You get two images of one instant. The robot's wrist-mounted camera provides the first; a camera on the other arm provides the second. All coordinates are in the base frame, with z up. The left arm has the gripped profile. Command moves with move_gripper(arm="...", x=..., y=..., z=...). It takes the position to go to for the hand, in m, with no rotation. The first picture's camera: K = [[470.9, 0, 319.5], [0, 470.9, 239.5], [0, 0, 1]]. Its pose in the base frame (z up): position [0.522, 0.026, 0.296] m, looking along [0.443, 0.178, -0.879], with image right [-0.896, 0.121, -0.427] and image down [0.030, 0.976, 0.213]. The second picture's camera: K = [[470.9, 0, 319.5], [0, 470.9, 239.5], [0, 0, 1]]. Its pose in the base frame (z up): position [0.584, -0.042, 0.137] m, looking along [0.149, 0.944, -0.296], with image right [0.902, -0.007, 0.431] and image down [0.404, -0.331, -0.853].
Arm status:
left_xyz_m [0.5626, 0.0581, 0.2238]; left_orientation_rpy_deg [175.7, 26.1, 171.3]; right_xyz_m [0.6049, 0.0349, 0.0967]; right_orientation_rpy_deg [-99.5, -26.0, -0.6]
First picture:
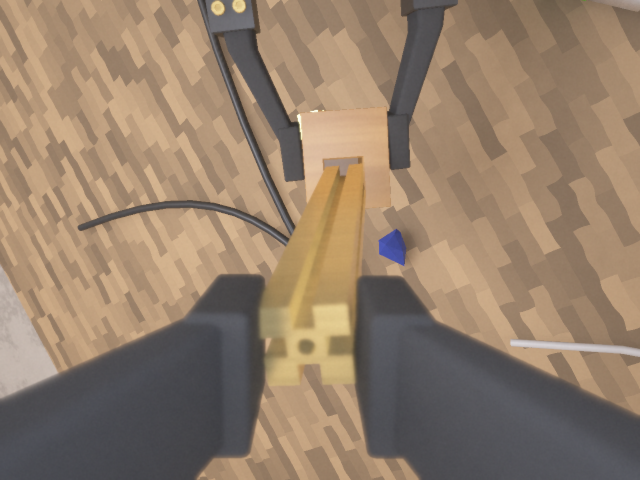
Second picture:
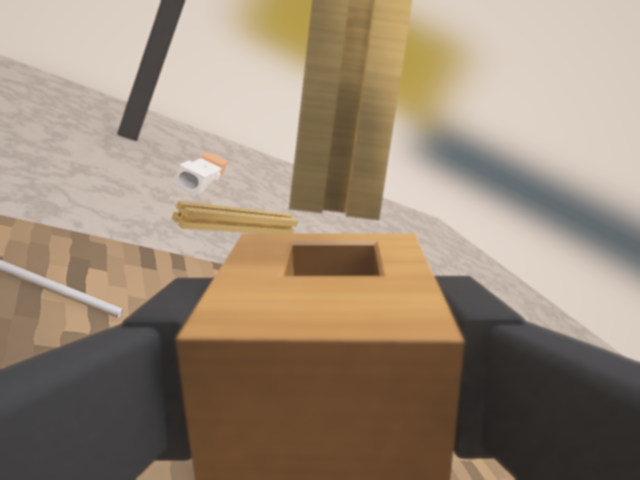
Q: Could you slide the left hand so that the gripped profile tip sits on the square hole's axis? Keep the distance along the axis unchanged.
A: move_gripper(arm="left", x=0.5624, y=0.0564, z=0.2237)
